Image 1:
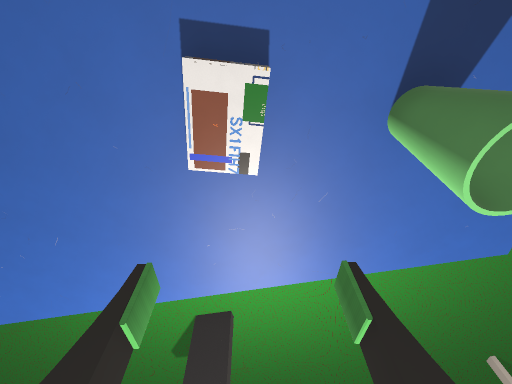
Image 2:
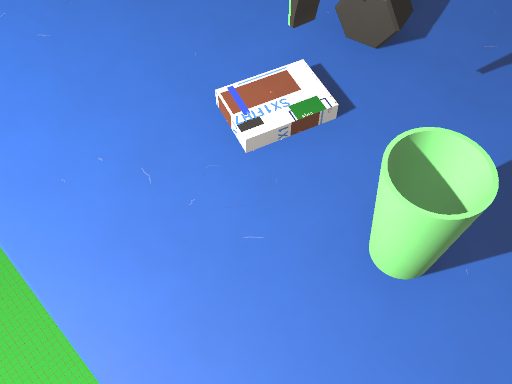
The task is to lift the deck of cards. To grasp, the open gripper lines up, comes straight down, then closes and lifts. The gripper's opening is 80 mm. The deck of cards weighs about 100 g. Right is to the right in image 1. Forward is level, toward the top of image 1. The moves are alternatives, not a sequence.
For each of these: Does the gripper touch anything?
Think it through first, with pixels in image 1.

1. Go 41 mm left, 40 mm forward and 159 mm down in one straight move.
Path of the gripper's tip: [248, 274] to [203, 102]
Height above the table: 159 mm to -1 mm
After 148 mm, a finger hits the deck of cards at [254, 104].
Answer: Yes.

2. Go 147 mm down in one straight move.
Path of the gripper's tip: [248, 274] to [248, 147]
Height above the table: 159 mm to 11 mm
After 140 mm, a finger hits the deck of cards at [205, 158].
Answer: Yes.
